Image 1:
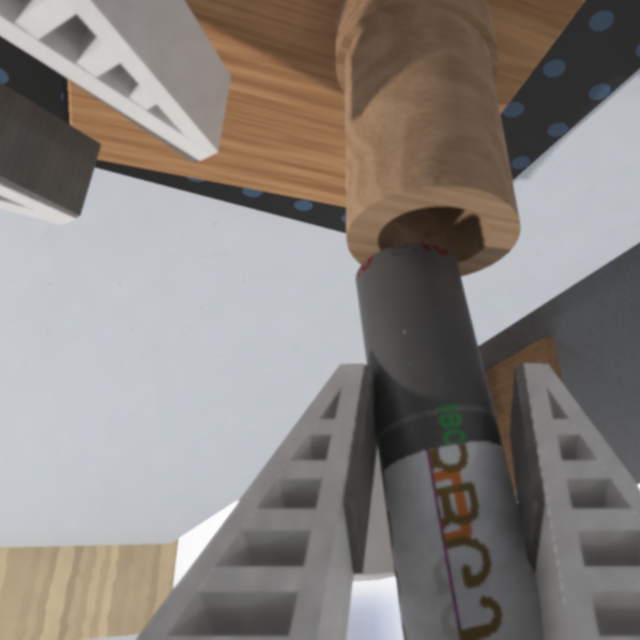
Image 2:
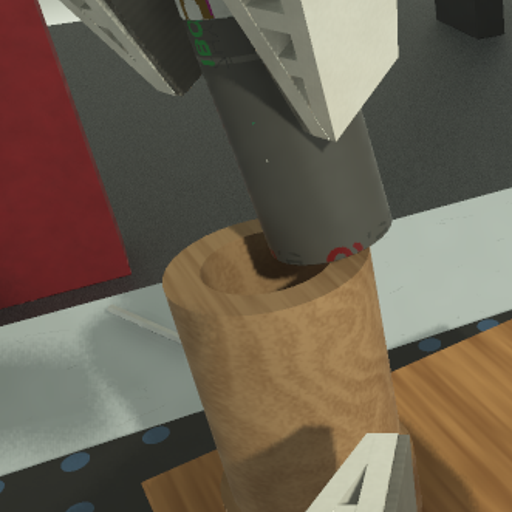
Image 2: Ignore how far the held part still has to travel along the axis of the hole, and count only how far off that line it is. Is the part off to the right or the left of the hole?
It's off to the right.
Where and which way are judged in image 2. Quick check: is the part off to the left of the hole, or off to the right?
It's off to the right.
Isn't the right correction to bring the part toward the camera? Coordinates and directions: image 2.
Yes
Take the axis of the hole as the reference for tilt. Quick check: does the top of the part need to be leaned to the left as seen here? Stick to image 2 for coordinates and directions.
No.
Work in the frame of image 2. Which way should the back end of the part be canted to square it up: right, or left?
It should be canted right.
